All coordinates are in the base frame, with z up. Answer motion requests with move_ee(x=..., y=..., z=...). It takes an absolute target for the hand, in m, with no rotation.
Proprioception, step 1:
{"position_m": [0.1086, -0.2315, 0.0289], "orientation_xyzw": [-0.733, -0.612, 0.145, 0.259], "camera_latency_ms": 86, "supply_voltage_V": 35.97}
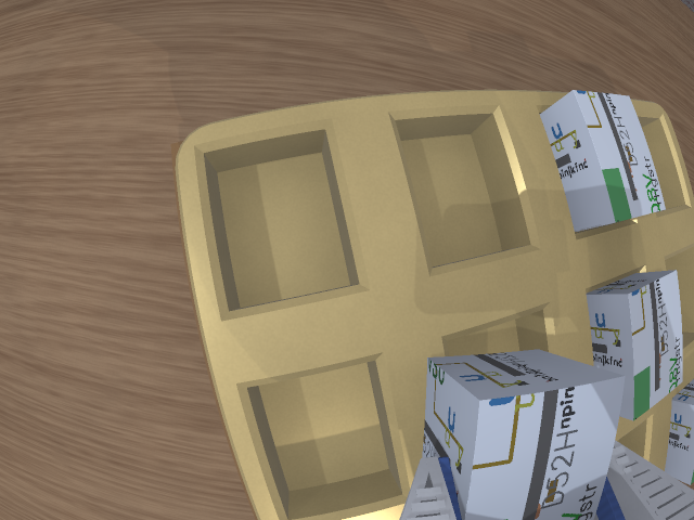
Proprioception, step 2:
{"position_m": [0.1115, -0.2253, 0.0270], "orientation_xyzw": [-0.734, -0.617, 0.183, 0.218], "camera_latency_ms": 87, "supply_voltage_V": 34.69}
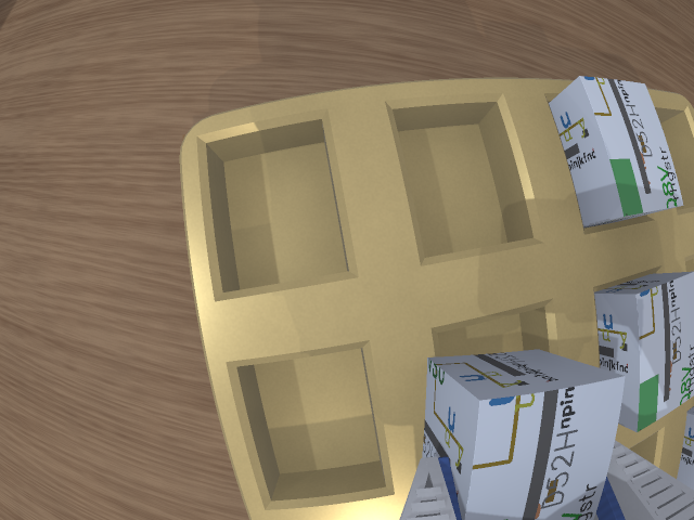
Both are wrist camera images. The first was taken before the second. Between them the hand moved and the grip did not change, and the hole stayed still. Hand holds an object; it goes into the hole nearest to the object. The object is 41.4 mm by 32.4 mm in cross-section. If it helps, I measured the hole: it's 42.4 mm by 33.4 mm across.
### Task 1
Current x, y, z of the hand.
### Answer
[0.1115, -0.2253, 0.0270]
